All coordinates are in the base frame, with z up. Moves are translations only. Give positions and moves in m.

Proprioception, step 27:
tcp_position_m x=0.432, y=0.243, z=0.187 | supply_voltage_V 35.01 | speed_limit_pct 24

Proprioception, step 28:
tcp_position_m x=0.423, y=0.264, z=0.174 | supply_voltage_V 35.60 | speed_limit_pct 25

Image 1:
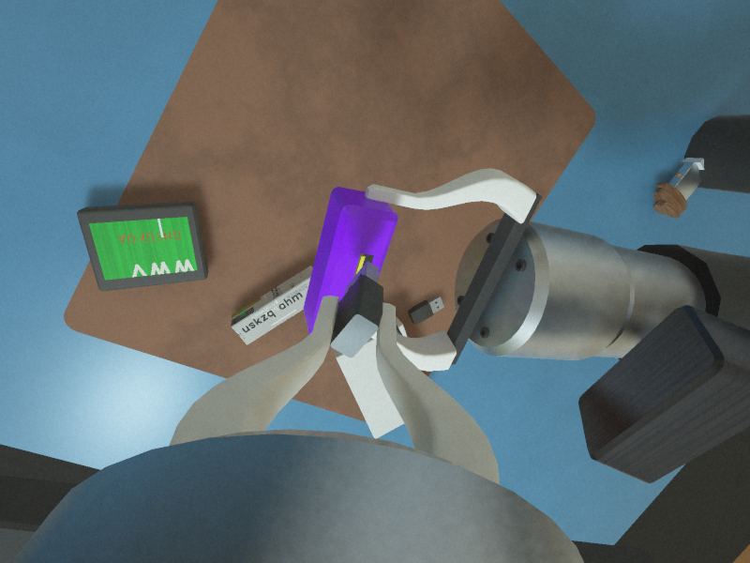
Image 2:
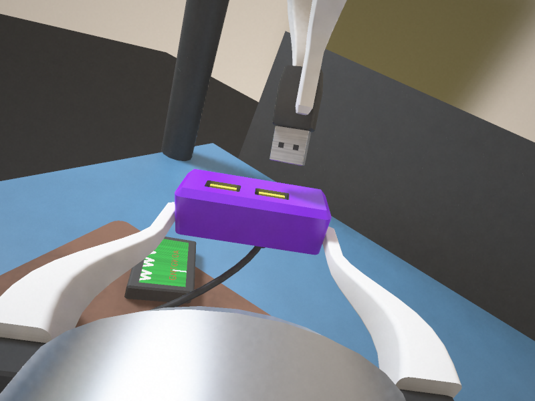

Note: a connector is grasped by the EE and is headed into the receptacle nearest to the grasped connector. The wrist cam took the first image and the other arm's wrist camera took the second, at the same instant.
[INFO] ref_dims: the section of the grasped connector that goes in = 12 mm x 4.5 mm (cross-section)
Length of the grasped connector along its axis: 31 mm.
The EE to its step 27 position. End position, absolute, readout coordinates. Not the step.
x=0.432, y=0.243, z=0.187
